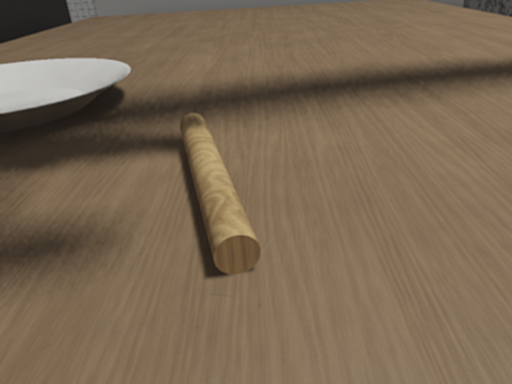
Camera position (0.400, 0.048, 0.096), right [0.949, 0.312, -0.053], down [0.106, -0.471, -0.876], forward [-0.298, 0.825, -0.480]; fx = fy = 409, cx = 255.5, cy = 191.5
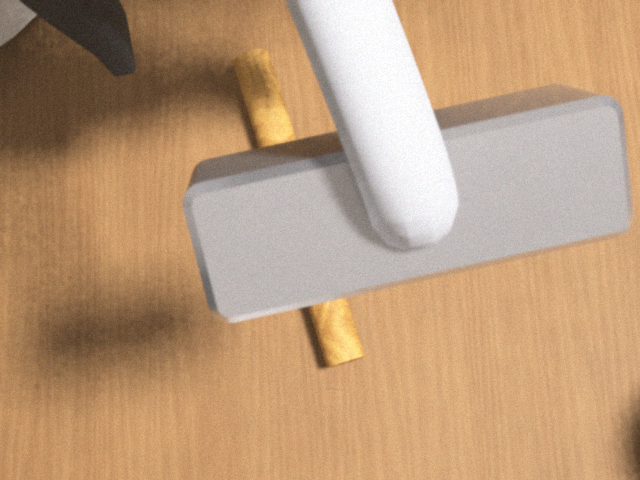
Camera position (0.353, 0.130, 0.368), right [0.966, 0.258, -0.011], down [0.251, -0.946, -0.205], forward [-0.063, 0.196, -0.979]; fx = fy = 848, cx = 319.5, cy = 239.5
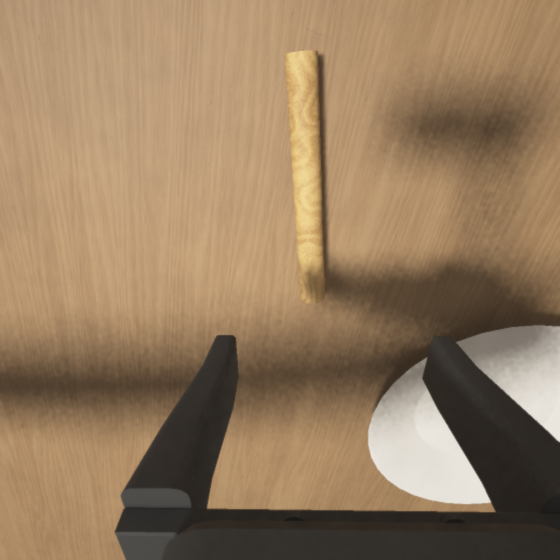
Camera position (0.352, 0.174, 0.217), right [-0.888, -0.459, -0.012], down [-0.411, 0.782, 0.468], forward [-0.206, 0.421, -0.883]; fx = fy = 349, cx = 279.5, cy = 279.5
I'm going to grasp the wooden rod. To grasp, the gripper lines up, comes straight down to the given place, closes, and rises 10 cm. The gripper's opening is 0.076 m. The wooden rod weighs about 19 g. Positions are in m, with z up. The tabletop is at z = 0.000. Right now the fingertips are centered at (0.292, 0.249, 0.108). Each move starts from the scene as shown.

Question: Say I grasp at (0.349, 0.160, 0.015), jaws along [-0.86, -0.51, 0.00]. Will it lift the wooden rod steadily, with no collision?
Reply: No

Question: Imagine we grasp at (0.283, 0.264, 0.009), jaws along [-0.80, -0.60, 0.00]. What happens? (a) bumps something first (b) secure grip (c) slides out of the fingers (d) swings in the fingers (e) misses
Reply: b

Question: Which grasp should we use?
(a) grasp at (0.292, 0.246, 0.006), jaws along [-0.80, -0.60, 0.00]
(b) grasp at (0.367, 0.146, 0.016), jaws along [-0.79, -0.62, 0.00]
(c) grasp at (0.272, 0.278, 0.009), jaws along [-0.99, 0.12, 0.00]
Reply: (a)

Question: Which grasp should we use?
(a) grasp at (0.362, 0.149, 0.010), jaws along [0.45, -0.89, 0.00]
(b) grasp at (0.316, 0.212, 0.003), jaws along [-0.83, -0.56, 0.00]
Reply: (b)

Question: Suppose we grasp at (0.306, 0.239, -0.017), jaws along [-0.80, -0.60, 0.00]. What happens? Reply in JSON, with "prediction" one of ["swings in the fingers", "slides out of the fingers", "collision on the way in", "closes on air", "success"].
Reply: {"prediction": "collision on the way in"}

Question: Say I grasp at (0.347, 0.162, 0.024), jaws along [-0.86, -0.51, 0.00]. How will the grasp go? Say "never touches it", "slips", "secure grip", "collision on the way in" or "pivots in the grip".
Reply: never touches it
